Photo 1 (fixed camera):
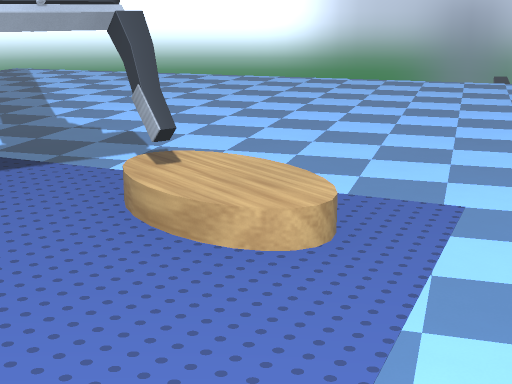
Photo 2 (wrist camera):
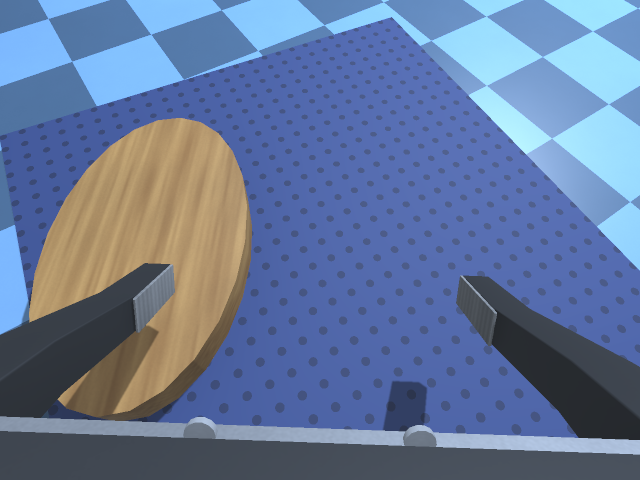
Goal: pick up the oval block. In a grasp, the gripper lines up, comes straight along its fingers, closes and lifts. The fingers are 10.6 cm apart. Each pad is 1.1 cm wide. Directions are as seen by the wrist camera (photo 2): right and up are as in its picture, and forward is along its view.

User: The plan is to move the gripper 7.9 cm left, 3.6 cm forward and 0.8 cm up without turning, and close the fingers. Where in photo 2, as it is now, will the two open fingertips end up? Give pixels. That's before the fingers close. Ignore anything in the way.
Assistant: (32, 252) and (261, 261)

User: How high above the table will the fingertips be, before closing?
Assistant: 1.0 cm

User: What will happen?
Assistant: It's held firmly, and lifts cleanly.

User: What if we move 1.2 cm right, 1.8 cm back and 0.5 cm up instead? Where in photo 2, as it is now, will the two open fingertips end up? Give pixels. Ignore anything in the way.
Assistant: (190, 268) and (513, 281)

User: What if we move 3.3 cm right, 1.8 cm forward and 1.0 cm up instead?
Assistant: (269, 250) and (523, 260)

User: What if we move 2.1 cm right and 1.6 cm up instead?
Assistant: (230, 236) and (513, 247)
